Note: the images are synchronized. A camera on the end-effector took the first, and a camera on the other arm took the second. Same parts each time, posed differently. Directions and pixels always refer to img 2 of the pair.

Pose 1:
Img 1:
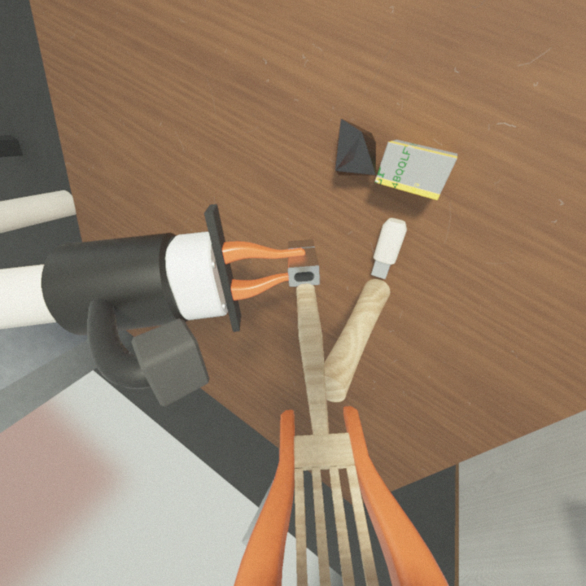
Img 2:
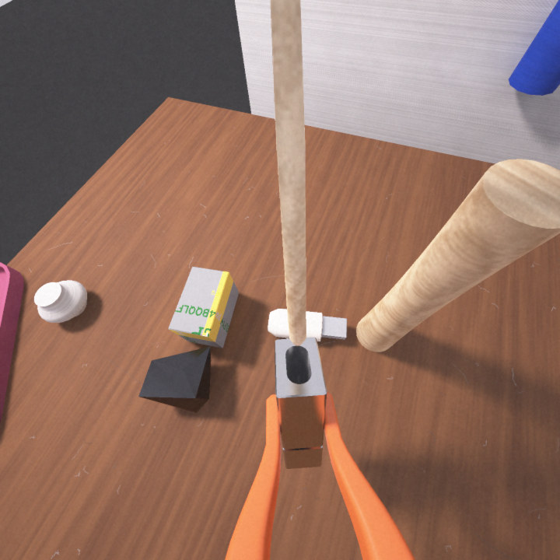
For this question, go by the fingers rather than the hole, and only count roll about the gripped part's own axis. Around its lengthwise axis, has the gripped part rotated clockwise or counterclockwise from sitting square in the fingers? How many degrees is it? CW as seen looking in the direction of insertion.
0°

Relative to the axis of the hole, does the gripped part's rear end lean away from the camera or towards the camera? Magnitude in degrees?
0°

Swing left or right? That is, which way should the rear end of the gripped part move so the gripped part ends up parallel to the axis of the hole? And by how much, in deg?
0°

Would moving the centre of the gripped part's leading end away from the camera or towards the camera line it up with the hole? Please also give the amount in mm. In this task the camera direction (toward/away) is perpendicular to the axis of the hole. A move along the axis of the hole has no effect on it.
0.0 mm

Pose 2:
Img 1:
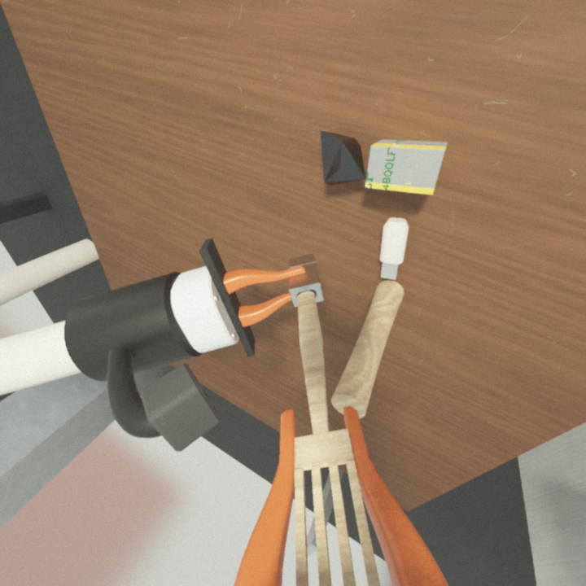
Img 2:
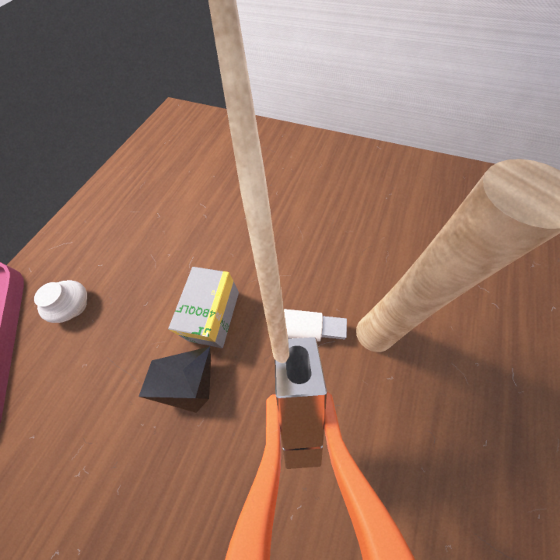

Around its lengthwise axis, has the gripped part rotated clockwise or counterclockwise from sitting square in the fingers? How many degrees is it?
counterclockwise, 10°

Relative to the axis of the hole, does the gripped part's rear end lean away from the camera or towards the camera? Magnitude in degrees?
away, 1°

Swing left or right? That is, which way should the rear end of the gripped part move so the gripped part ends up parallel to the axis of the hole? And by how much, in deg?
right, 3°

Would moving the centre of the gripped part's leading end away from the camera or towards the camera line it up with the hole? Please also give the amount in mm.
towards, 0.1 mm

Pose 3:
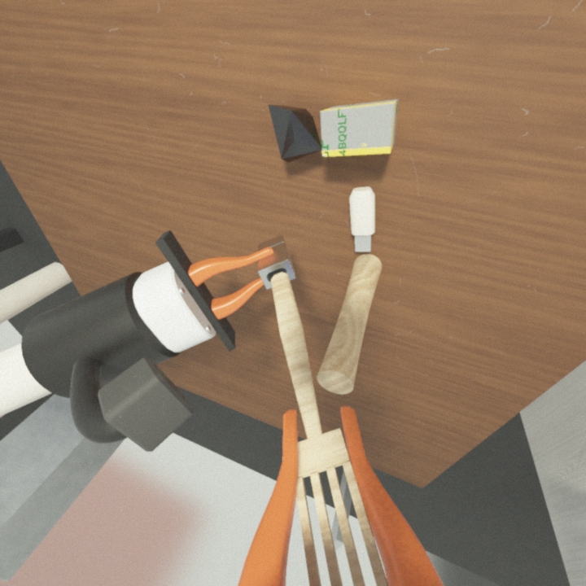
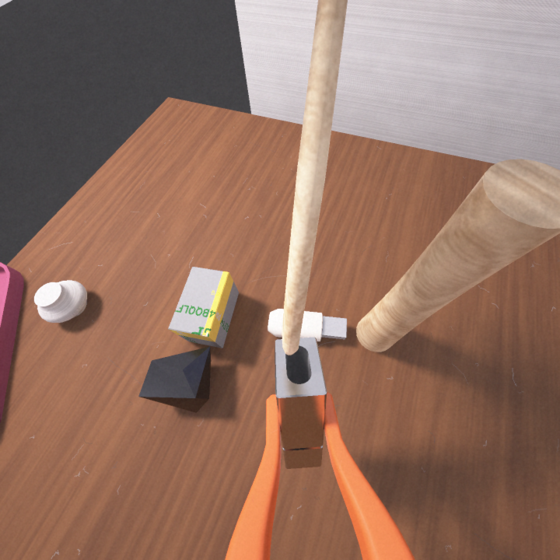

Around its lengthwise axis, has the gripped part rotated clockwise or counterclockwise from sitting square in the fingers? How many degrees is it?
counterclockwise, 15°

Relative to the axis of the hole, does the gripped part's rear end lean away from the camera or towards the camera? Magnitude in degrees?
away, 1°

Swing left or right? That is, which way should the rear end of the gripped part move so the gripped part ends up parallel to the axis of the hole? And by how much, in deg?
left, 7°

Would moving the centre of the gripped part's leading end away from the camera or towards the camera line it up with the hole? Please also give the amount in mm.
towards, 1.9 mm

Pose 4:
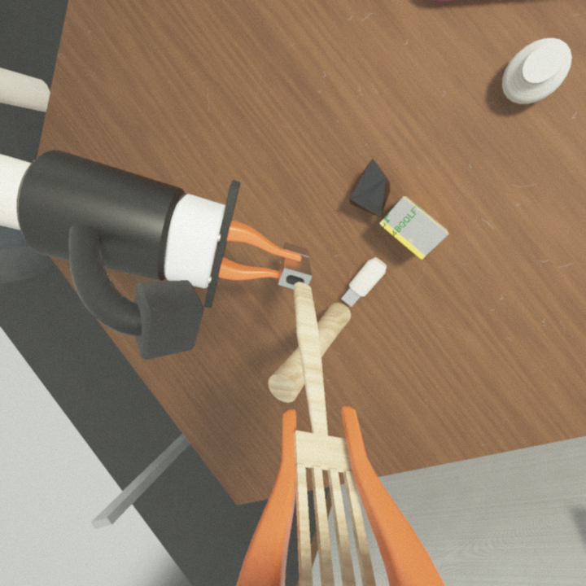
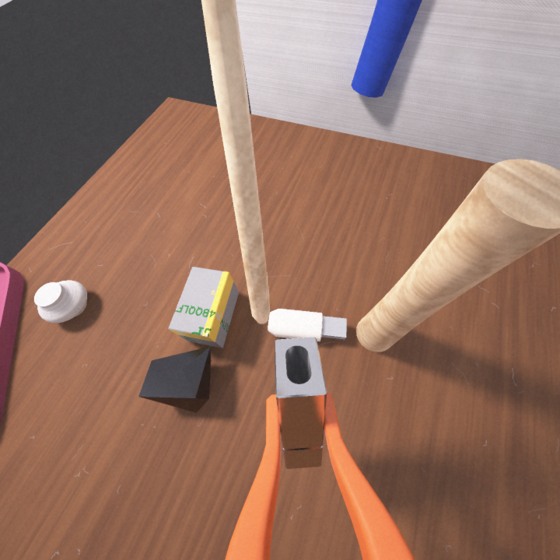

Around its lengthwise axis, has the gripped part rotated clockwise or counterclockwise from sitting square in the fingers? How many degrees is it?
clockwise, 23°

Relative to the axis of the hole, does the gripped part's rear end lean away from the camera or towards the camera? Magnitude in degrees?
away, 1°

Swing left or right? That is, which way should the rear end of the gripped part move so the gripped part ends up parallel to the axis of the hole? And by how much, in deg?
0°

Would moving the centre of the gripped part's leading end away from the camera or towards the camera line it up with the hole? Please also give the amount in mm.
towards, 1.4 mm

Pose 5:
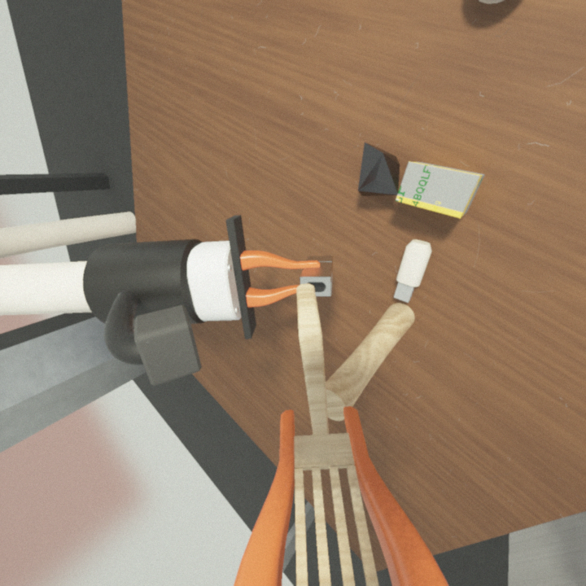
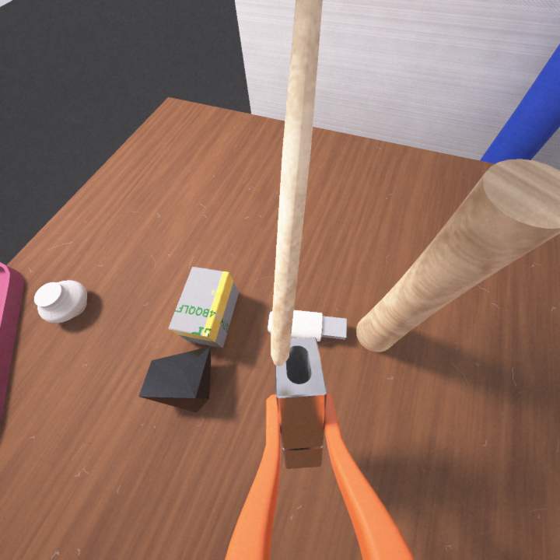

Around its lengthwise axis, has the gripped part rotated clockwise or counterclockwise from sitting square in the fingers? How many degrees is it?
0°

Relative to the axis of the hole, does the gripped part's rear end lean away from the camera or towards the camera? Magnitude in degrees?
away, 9°

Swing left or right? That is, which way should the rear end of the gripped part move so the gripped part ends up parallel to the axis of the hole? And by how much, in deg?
left, 8°

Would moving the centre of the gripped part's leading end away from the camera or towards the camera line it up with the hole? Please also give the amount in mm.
away, 6.0 mm

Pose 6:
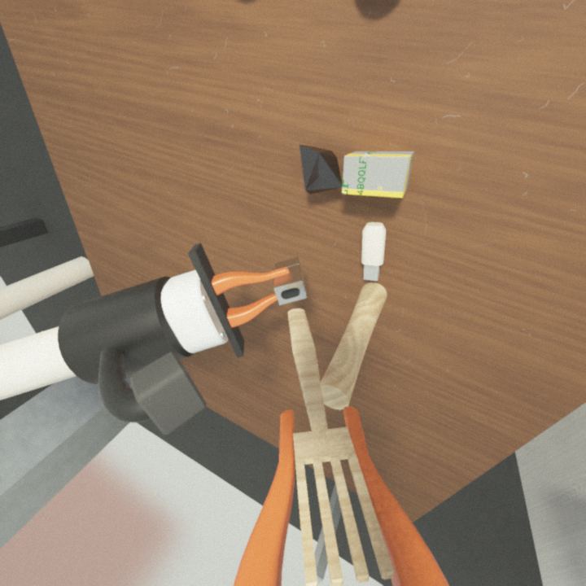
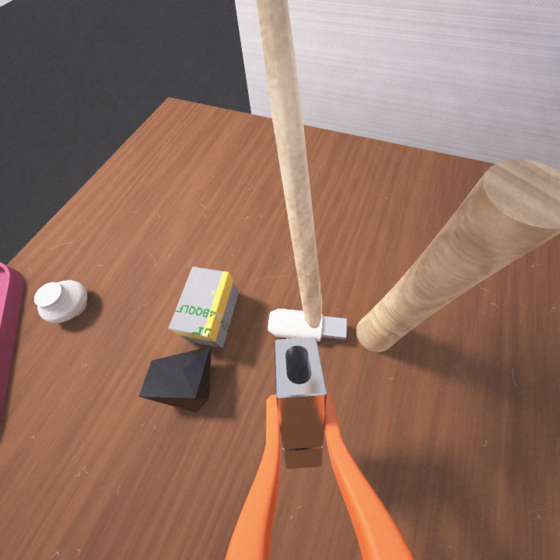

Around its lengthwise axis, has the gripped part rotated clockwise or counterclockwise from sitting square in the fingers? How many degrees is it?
0°

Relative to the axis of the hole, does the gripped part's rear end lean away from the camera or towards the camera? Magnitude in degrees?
away, 3°

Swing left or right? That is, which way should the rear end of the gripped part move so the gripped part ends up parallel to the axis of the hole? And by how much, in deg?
right, 6°

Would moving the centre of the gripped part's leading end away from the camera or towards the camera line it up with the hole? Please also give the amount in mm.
towards, 2.6 mm
